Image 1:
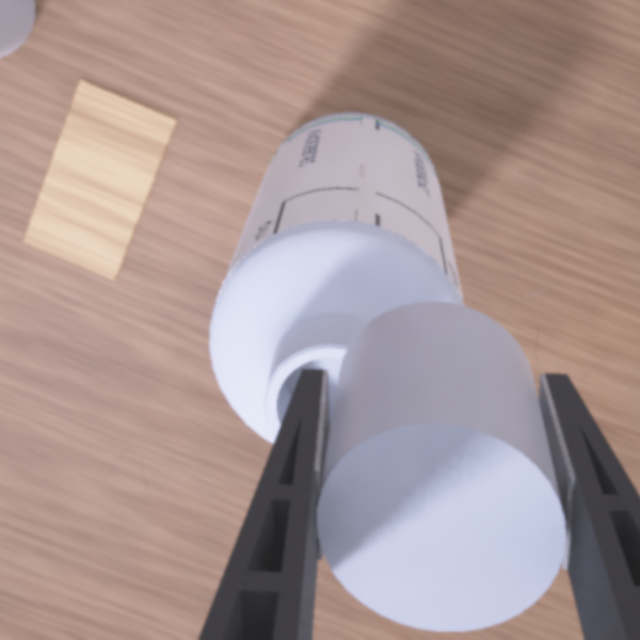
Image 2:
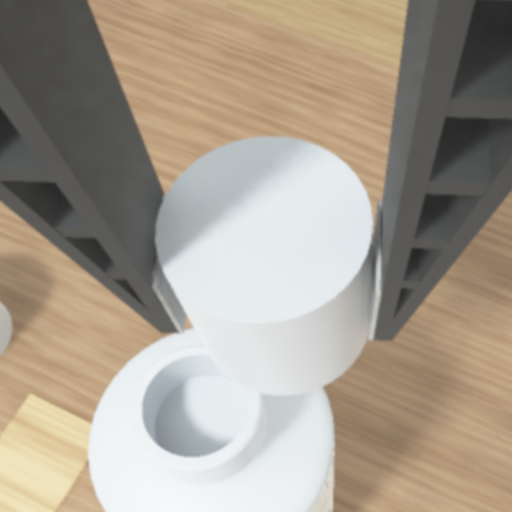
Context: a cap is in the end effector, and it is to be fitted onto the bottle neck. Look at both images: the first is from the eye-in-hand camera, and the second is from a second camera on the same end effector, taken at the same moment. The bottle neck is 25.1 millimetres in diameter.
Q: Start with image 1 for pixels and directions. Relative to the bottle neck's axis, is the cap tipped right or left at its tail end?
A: Left
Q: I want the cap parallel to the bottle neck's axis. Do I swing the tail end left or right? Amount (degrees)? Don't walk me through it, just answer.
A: 3° right
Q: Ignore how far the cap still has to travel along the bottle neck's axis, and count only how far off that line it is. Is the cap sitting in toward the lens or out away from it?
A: in
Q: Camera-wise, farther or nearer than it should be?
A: Nearer
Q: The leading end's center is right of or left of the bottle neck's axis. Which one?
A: Right
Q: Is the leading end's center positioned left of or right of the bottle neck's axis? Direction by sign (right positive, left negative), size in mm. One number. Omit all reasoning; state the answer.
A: 17.1
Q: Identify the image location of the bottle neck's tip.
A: (333, 409)
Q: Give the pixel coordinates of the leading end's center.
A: (435, 388)
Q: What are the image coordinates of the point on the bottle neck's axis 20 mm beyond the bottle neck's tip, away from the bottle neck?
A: (327, 485)
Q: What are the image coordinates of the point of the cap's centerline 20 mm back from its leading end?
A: (437, 474)
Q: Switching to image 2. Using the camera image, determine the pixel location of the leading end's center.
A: (286, 315)
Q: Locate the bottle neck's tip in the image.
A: (195, 404)
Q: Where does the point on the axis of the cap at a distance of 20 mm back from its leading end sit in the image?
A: (272, 260)
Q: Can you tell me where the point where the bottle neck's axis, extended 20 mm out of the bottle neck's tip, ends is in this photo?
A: (175, 365)
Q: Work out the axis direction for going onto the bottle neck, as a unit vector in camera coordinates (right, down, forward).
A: [-0.01, 0.41, 0.91]
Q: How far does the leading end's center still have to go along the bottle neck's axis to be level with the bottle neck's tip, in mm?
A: 13.2 mm
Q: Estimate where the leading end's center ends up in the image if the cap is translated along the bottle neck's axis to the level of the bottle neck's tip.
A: (289, 344)
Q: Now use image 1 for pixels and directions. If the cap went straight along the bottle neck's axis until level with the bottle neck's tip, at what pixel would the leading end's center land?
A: (430, 344)
